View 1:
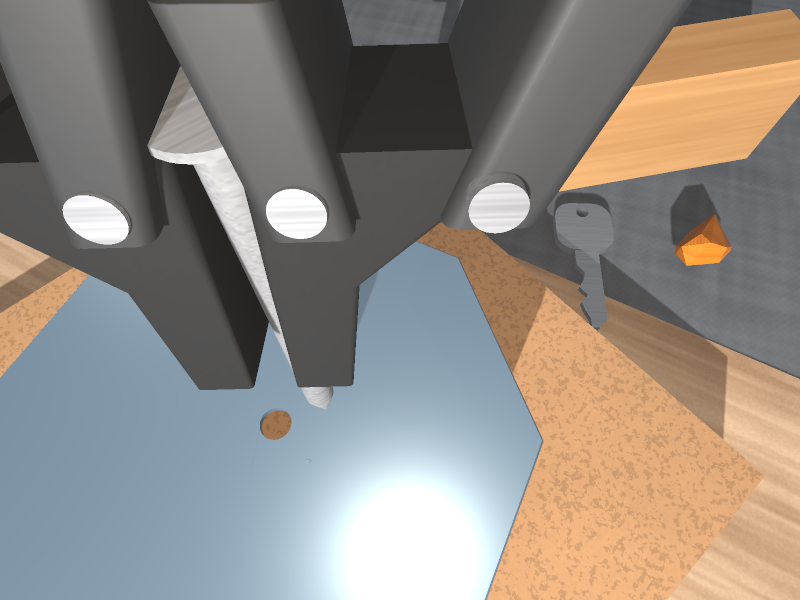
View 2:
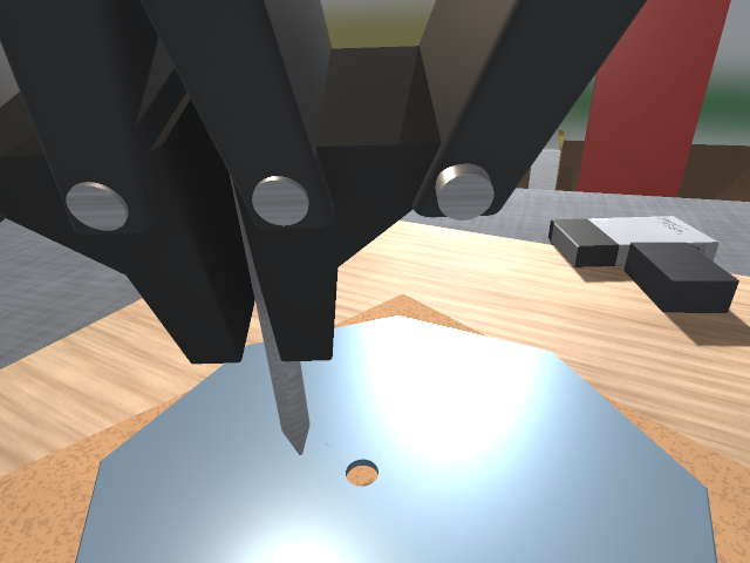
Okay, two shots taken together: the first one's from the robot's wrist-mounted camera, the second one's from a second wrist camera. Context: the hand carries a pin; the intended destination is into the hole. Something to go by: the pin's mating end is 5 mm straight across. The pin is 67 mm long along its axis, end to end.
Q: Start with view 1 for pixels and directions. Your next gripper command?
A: Tilt the pin's tail end 5.1 degrees down in the image, pivoting on its leading end. Shift the pin 10.9 mm left and 1.5 mm down in the image. Then push it straight in.
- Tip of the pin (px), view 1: (325, 407)
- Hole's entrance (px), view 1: (275, 423)
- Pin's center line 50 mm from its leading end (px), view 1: (257, 242)
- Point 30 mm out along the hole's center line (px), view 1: (227, 376)
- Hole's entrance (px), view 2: (362, 472)
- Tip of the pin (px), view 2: (300, 453)
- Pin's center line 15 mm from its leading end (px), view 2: (290, 394)
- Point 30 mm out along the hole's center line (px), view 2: (354, 341)
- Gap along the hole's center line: 6.7 mm
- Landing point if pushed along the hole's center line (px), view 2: (304, 479)
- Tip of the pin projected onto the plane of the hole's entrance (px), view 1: (330, 416)
